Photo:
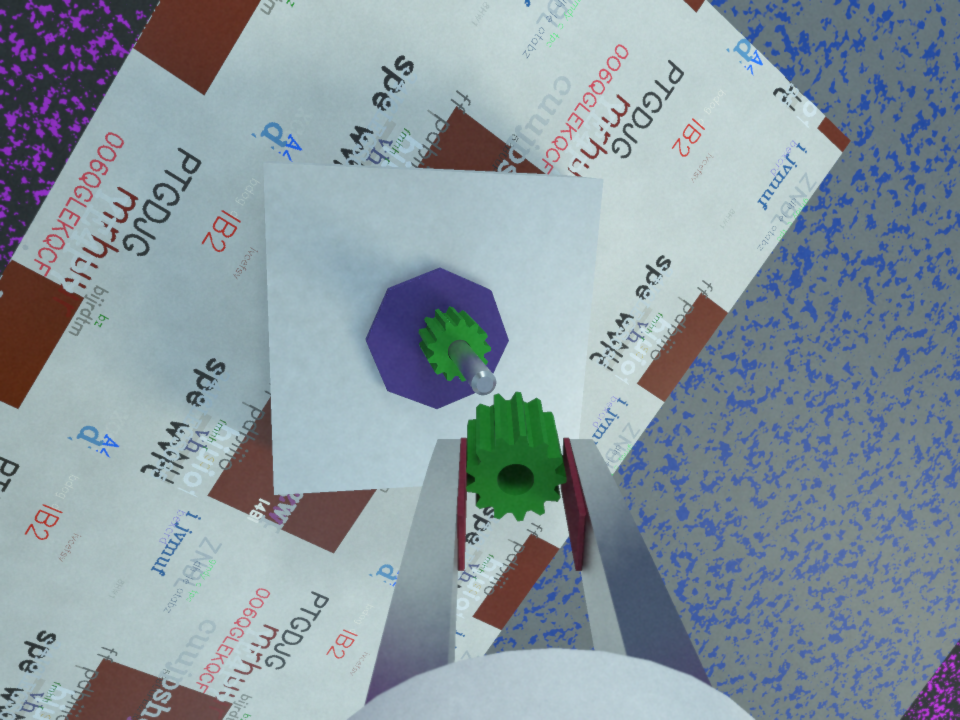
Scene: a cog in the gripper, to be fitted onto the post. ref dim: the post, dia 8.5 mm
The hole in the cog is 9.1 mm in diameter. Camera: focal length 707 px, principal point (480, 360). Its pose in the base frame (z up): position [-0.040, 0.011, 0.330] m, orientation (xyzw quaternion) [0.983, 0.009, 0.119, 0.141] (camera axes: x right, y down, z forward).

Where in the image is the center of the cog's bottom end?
(511, 431)
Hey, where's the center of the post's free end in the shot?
(485, 384)
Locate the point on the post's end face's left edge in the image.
(476, 385)
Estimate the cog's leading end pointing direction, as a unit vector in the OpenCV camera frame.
[0.00, -0.40, 0.91]
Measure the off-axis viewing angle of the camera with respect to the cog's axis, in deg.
30
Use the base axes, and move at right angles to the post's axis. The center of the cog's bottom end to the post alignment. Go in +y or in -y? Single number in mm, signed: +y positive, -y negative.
0
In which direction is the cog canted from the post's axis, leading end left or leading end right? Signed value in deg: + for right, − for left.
13
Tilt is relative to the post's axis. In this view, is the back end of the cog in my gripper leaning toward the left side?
Yes
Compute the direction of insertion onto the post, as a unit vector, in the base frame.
[0.00, 0.00, -1.00]
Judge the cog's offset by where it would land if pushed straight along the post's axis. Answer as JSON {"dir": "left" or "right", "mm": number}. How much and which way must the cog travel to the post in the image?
{"dir": "right", "mm": 2}
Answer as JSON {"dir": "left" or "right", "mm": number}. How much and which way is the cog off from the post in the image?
{"dir": "left", "mm": 2}
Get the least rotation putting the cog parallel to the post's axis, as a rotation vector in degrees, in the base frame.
[-8, 13, 0]
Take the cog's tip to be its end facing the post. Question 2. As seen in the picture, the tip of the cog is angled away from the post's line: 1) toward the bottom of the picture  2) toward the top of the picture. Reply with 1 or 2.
2
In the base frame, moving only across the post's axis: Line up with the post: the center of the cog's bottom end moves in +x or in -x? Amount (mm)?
2 mm +x
